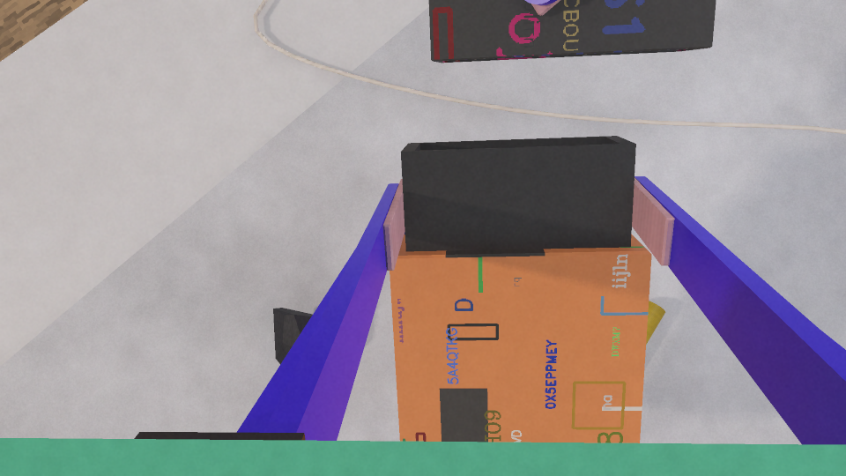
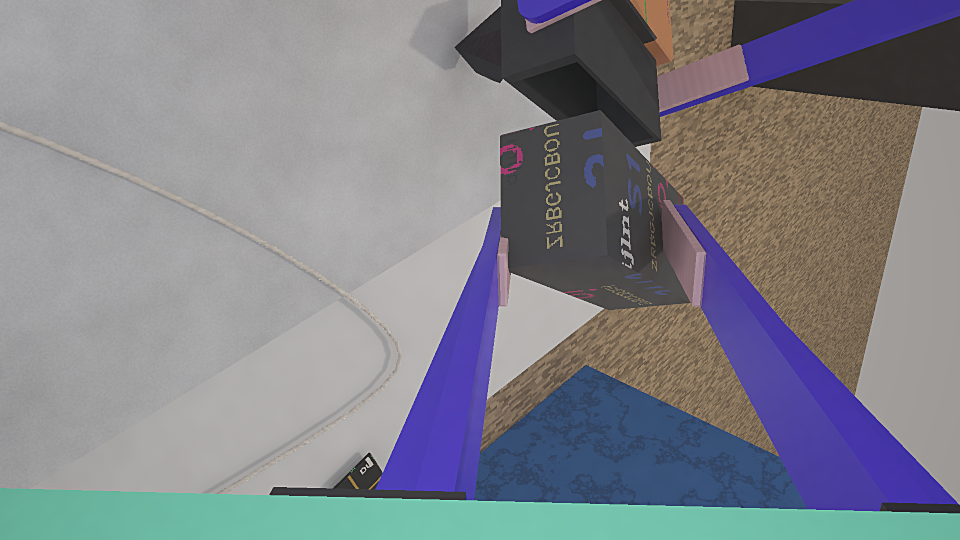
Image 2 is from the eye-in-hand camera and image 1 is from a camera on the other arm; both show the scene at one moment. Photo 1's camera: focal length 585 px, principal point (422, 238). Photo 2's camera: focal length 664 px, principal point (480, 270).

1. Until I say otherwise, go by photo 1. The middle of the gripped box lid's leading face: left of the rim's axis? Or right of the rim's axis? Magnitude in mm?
Right, 11 mm

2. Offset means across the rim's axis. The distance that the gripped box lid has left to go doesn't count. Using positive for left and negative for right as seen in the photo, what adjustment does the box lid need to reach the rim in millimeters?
+11 mm

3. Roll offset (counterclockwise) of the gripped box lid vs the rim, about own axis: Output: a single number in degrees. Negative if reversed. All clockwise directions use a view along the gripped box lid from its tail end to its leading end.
-3

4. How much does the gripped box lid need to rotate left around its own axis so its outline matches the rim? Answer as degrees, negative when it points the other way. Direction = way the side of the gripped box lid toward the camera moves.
-3

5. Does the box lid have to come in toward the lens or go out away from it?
out

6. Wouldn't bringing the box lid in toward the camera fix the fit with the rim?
No

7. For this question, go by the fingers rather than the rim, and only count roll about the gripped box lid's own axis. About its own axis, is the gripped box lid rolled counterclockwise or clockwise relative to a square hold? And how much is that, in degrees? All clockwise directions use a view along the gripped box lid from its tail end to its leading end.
Counterclockwise, 26 deg
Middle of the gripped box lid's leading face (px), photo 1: (562, 56)
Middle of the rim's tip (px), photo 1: (513, 143)
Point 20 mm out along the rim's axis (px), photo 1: (513, 58)
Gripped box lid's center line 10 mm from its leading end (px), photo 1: (562, 8)
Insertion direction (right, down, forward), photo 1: [0.04, 0.96, 0.27]
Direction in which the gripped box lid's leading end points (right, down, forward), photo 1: [0.04, 0.96, 0.27]
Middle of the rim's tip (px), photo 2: (589, 112)
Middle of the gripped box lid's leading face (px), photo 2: (602, 169)
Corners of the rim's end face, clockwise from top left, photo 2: (501, 77), (575, 53), (661, 140), (600, 155)
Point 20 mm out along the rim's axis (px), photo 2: (592, 188)
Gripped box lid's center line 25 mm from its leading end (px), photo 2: (607, 278)
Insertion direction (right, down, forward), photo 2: [0.00, -0.98, 0.22]
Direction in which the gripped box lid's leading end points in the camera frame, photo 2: [0.00, -0.98, 0.22]
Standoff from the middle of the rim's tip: 20 mm
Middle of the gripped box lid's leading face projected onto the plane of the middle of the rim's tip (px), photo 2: (599, 88)
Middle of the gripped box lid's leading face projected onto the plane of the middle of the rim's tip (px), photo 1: (560, 145)
